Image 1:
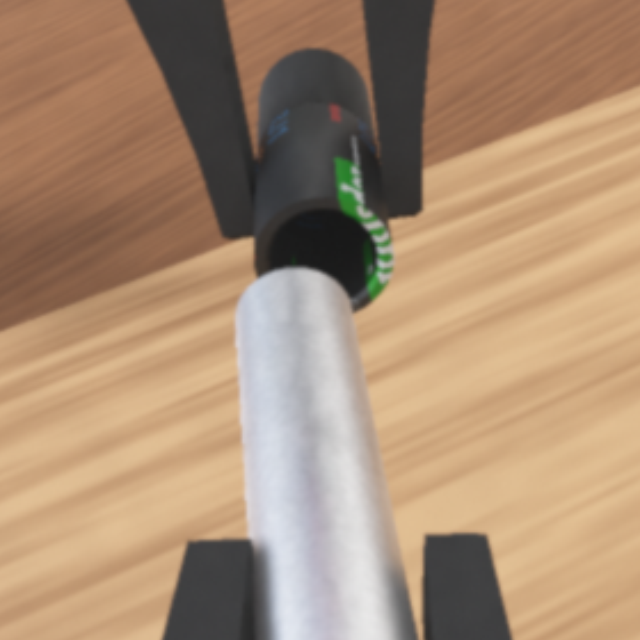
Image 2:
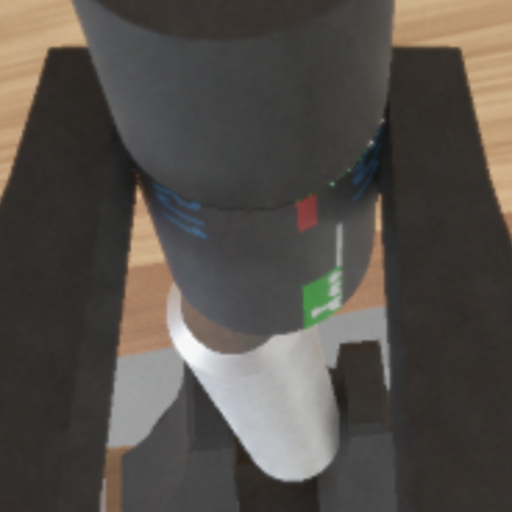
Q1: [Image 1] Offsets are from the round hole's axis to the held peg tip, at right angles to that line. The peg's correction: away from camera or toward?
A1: Away from the camera.

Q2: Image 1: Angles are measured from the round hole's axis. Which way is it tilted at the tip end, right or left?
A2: left

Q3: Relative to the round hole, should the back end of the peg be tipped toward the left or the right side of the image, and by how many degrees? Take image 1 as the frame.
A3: Toward the left side, 3.8 degrees

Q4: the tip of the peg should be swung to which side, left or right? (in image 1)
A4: right

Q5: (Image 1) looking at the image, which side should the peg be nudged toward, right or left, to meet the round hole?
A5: right
